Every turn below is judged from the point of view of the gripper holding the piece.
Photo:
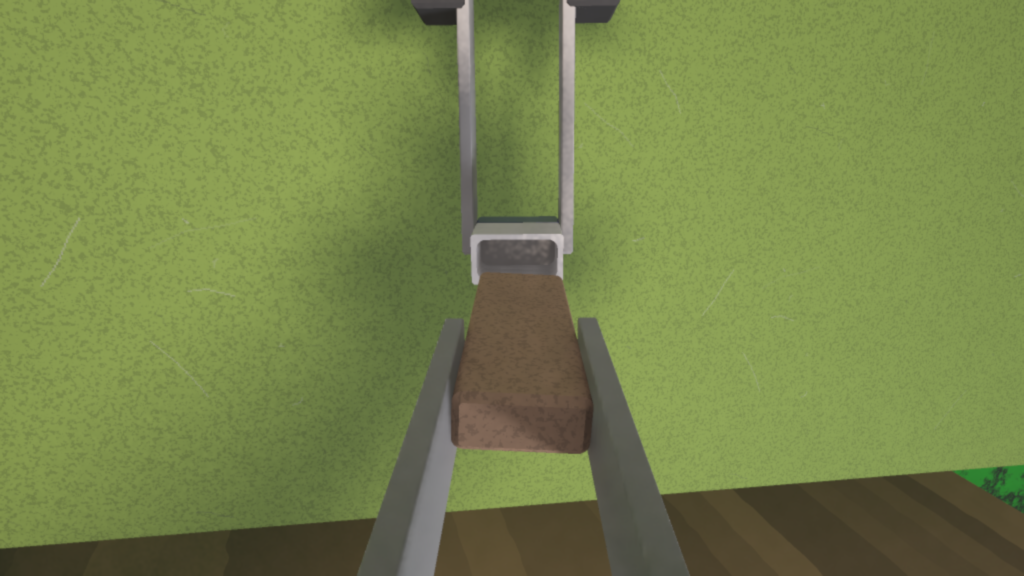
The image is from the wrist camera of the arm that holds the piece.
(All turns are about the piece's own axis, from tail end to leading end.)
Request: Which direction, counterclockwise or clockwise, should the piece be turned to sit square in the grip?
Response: Counterclockwise
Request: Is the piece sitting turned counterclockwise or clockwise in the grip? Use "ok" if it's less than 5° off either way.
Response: ok
